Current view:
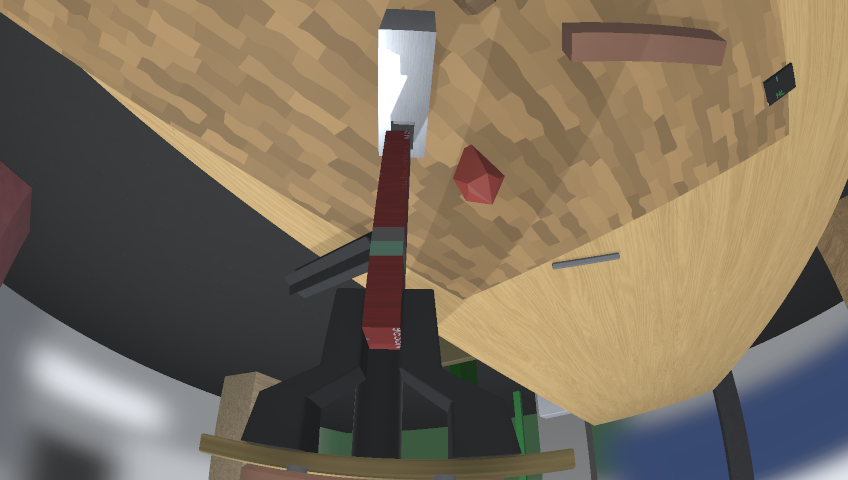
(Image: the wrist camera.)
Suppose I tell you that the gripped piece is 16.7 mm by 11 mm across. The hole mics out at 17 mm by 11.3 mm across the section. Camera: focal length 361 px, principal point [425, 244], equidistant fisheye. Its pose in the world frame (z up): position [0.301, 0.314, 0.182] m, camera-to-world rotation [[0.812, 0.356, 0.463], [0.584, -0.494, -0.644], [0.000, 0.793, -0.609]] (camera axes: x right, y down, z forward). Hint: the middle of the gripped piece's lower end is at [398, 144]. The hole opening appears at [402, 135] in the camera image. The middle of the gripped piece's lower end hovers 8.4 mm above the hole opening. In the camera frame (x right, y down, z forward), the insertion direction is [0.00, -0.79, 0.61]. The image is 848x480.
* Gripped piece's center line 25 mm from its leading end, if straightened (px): [395, 179]

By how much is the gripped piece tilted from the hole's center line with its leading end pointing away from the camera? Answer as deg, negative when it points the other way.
1

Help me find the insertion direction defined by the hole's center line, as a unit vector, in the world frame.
[0.00, 0.00, -1.00]

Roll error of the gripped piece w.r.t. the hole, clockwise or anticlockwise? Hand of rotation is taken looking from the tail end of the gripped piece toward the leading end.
Anticlockwise

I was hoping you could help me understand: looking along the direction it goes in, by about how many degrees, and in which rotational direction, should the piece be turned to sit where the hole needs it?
4° clockwise
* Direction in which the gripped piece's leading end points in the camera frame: [0.00, -0.78, 0.62]

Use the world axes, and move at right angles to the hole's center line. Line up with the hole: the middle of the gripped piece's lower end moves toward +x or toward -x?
+x

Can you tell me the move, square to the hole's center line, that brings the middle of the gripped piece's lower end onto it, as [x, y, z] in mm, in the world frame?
[1.3, 0.5, 0.0]
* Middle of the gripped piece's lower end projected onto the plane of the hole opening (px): [399, 134]
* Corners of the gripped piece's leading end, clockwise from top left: [385, 130], [409, 130], [410, 158], [388, 158]
